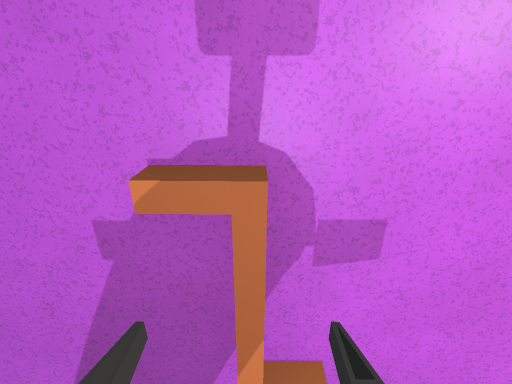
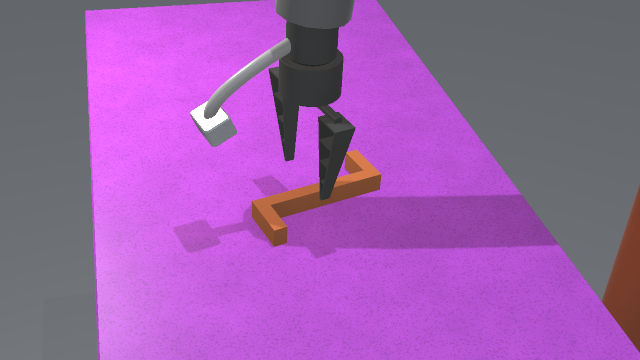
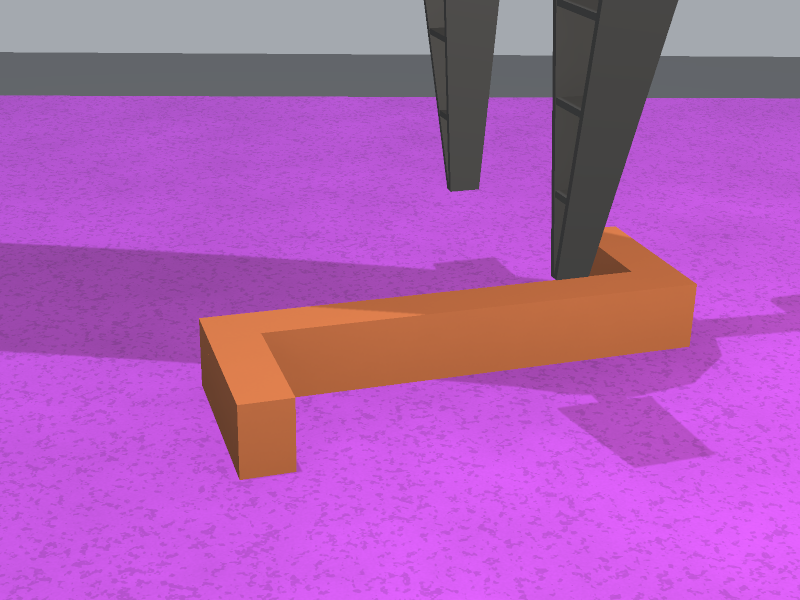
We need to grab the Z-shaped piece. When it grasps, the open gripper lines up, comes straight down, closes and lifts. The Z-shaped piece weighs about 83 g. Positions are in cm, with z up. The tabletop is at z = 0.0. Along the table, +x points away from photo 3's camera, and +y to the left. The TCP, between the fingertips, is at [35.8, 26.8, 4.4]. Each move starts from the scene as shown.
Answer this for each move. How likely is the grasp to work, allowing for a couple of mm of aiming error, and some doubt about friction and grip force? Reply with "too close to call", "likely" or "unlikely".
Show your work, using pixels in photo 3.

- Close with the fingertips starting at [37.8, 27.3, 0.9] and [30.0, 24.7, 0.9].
Open fingertips: [488, 304] and [592, 411]
Their height above the table: 0.9 cm
Way in: clear.
The fingers overlap it by 1.4 cm from their tips.
Width at the pads: 1.6 cm
Once gripped, the pads press on it about 5° from head-on.
Weight: about 83 g
Center of mass: [457, 333], 2.1 cm horizontally from the middle of where it's gripped
The pads can hold that.
Answer: likely

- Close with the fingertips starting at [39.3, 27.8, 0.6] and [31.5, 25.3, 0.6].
Open fingertips: [470, 295] and [567, 396]
Their height above the table: 0.6 cm
Way in: clear.
The fingers overlap it by 1.7 cm from their tips.
Width at the pads: 1.5 cm
Once gripped, the pads press on it head-on.
Weight: about 83 g
Center of mass: [457, 333], 2.0 cm horizontally from the middle of where it's gripped
The pads can hold that.
Answer: likely
